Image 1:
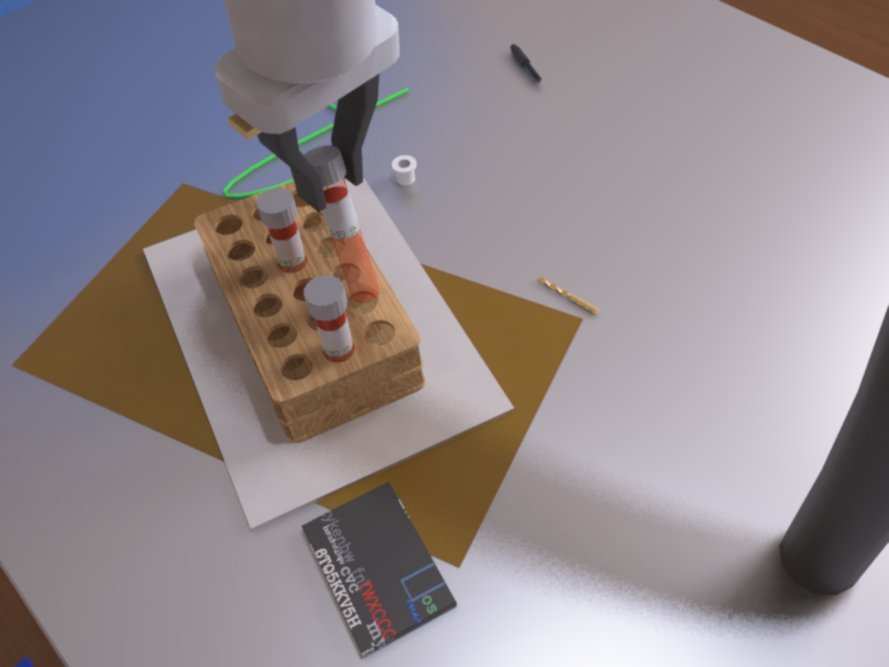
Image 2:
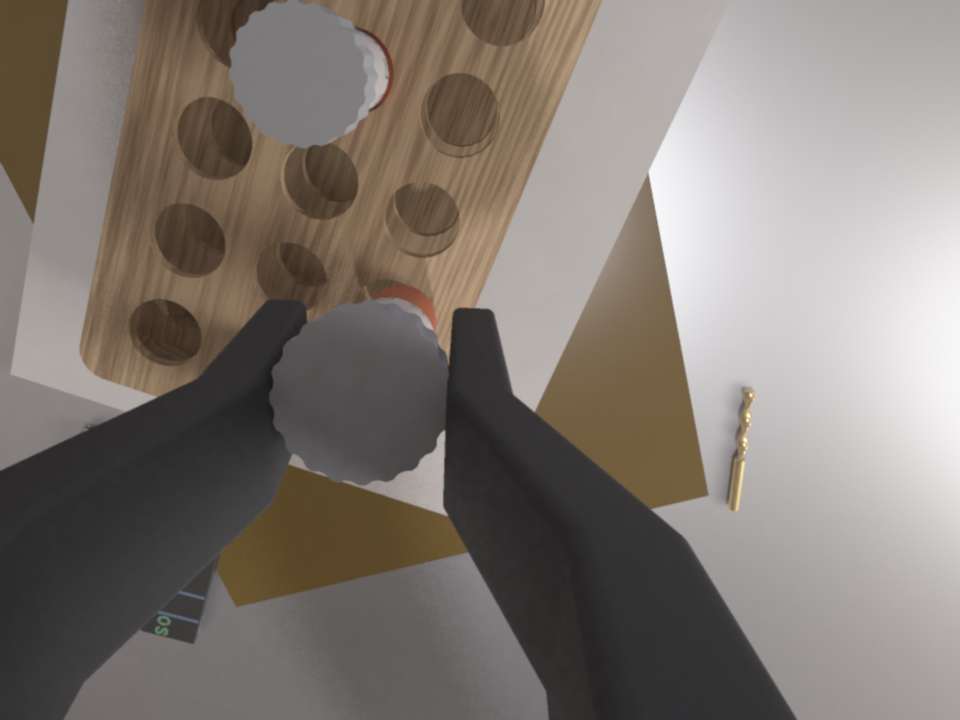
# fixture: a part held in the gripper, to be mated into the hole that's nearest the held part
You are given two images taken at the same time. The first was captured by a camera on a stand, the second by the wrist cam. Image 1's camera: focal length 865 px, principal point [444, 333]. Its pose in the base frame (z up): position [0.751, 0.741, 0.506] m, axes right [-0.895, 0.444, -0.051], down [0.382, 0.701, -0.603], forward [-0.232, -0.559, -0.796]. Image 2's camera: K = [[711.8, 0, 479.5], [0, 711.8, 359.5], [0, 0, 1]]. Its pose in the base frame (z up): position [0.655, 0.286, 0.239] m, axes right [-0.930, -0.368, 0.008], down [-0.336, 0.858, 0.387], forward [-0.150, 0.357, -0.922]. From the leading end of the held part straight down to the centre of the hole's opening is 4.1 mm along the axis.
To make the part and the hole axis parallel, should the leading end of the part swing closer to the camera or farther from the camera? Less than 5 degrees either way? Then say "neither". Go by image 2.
Closer
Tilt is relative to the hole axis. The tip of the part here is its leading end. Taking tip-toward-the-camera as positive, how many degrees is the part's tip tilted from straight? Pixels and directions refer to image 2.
-14 degrees
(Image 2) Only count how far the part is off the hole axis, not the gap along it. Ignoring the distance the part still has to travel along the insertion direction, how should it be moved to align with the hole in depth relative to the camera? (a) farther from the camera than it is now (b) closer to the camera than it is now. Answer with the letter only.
a
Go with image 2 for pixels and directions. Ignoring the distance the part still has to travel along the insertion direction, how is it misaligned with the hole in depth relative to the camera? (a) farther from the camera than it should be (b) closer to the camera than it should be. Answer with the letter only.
b
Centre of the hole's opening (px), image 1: [362, 302]
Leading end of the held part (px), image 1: [366, 294]
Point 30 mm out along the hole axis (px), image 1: [356, 274]
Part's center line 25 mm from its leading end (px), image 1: [356, 266]
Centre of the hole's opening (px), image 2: [387, 314]
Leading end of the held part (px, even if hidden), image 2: [401, 318]
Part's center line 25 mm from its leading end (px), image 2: [396, 328]
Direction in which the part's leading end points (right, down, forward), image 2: [-0.06, -0.15, 0.99]
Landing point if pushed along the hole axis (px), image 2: [403, 314]
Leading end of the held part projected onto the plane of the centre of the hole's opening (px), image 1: [366, 298]
